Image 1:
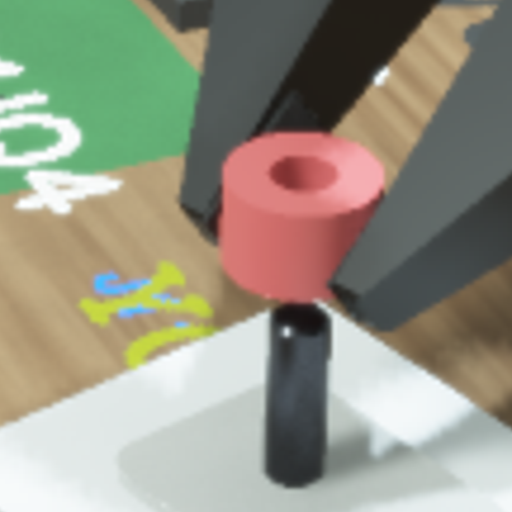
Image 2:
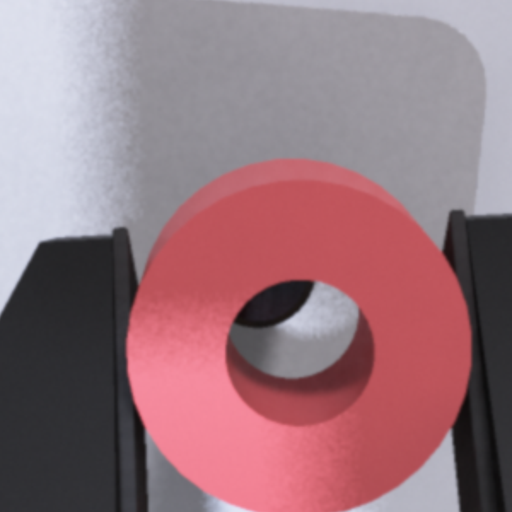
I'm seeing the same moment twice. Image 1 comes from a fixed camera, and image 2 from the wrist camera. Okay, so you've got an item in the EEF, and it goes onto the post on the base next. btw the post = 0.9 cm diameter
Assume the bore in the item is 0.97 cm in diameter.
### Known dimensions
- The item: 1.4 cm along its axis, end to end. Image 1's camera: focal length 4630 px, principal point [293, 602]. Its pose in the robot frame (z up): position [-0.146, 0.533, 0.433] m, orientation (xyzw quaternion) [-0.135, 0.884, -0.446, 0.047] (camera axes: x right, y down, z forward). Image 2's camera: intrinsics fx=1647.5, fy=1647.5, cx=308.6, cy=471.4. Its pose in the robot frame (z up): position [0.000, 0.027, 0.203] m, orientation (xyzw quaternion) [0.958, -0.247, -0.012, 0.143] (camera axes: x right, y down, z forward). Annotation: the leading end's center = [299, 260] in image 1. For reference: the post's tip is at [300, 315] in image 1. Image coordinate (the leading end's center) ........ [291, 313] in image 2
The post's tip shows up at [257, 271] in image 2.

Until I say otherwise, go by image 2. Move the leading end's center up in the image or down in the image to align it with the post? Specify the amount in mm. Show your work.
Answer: Leading end at [291, 313], post at [257, 271]
Gap along the axis ≈ 7.3 mm
Pushed straight on, it lands at [288, 295]
Its miss has a component of 23.5 px down in the image
Scale that way ≈ 12.96 px/mm
Offset = 23.5 / 12.96 = 1.8 mm
Answer: 1.8 mm up

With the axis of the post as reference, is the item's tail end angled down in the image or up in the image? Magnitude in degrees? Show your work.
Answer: Leading end at [291, 313]
10 mm back along its center line: [297, 341]
If it were straight, that would be at [297, 341]
The difference has a component of 0.0 px down in the image
At about 14.73 px/mm, that's 0.0 / 14.73 = 0.0 mm
Its tail end leans asin(0.0 / 10) = 0° that way
Answer: 0°
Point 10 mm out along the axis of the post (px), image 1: [303, 255]
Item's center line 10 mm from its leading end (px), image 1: [302, 198]
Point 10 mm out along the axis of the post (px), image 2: [260, 295]
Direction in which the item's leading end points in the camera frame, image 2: [-0.05, -0.28, 0.96]
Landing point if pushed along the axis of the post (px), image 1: [297, 304]

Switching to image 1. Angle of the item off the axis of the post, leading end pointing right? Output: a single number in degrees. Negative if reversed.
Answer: 0

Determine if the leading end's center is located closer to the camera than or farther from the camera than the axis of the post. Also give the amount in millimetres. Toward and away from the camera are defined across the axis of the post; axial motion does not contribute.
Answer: 2.9 mm farther

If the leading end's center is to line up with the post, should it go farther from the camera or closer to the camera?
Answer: Closer
